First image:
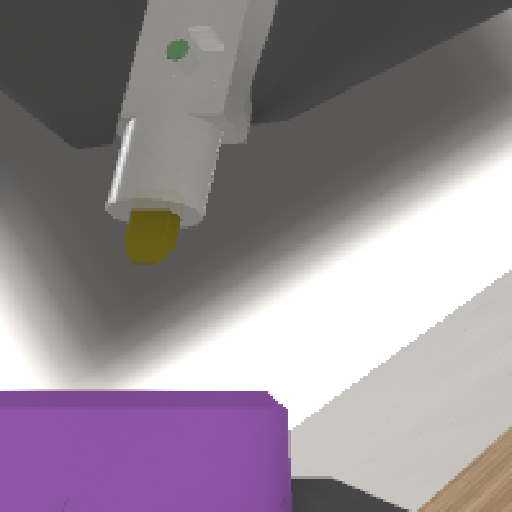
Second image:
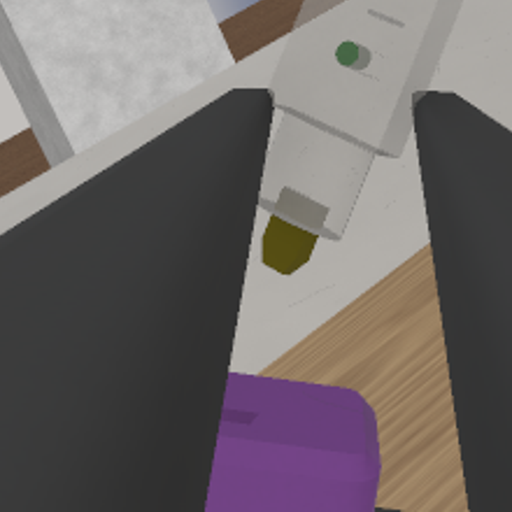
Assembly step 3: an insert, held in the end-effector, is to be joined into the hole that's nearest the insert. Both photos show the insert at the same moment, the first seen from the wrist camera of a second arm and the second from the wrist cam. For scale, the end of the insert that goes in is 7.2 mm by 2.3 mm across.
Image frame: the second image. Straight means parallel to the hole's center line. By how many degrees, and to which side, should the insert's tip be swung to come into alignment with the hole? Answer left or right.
14 degrees, right
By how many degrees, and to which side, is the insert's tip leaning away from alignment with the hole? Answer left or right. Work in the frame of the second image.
14 degrees, left
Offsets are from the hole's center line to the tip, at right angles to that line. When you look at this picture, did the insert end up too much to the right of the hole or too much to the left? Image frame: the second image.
right
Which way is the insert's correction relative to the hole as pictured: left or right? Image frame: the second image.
Left
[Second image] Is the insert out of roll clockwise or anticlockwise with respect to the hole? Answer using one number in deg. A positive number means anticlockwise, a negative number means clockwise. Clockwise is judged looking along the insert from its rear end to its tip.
-31
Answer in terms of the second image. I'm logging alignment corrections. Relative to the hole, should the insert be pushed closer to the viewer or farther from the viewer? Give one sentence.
It should be pushed closer to the viewer.
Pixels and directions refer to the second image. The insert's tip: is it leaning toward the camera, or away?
toward
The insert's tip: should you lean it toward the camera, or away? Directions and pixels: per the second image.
away
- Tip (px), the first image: (141, 262)
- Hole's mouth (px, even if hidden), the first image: (118, 395)
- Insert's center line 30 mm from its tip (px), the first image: (189, 63)
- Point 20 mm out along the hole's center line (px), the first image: (116, 237)
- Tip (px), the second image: (274, 268)
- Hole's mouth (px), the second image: (225, 414)
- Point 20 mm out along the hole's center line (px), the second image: (247, 264)
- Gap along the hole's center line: 18 mm
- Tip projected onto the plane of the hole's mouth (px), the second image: (255, 398)
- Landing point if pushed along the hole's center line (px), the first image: (143, 400)
